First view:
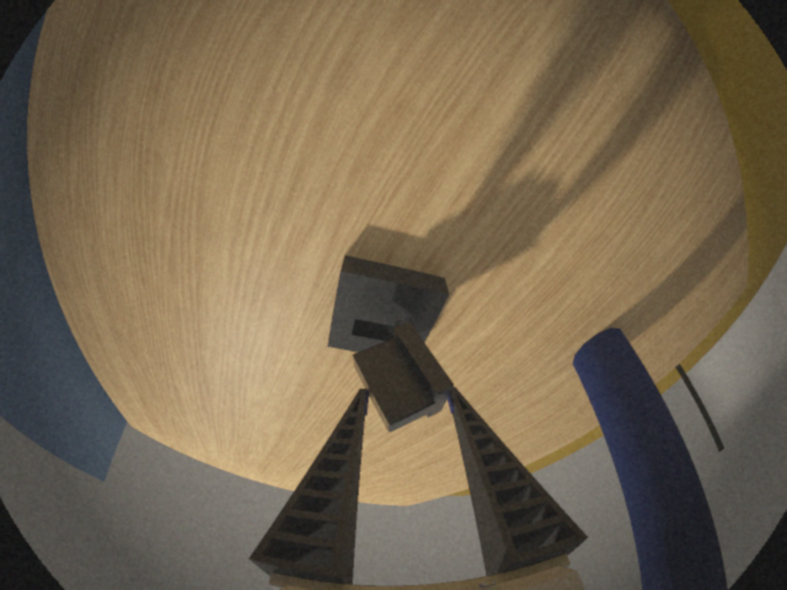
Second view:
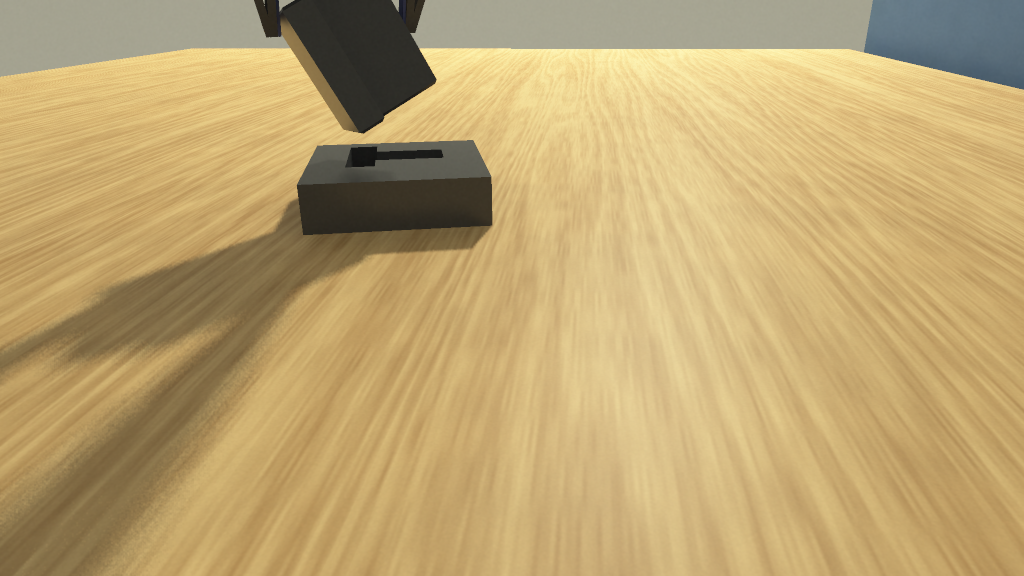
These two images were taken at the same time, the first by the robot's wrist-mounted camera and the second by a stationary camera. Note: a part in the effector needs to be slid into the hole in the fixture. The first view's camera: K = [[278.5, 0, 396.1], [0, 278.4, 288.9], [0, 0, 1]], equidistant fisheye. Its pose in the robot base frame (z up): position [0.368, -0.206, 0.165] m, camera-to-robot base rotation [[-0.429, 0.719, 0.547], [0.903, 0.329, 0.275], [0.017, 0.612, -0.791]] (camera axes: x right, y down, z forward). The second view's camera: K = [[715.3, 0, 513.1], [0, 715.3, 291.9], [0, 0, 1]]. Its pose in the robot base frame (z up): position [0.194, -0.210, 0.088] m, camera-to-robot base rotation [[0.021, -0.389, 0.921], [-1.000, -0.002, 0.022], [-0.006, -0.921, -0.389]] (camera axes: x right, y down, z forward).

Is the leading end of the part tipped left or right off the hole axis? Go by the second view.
Right

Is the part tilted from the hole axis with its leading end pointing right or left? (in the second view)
Right

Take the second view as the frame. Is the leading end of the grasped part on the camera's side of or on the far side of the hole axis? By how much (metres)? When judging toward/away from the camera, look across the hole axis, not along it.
Camera's side, 0.006 m

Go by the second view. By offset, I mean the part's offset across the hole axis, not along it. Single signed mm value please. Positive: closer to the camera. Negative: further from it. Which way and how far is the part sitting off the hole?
6

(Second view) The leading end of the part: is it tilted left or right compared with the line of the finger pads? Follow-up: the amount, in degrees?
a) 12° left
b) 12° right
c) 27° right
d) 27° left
c

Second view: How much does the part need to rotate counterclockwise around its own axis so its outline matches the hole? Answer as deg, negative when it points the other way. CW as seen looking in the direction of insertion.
-15
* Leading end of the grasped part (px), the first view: (380, 349)
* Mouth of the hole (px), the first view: (380, 332)
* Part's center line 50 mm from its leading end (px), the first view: (417, 410)
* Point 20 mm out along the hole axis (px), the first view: (379, 352)
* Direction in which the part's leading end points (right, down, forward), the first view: [-0.47, -0.64, 0.61]
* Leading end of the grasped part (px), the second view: (393, 107)
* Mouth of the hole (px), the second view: (395, 155)
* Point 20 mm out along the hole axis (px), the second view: (392, 109)
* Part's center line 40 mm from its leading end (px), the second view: (339, 20)
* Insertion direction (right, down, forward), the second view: [0.01, 0.92, 0.39]
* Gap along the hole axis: 0.021 m
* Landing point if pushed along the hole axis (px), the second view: (396, 157)
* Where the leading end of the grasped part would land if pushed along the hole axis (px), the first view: (381, 327)
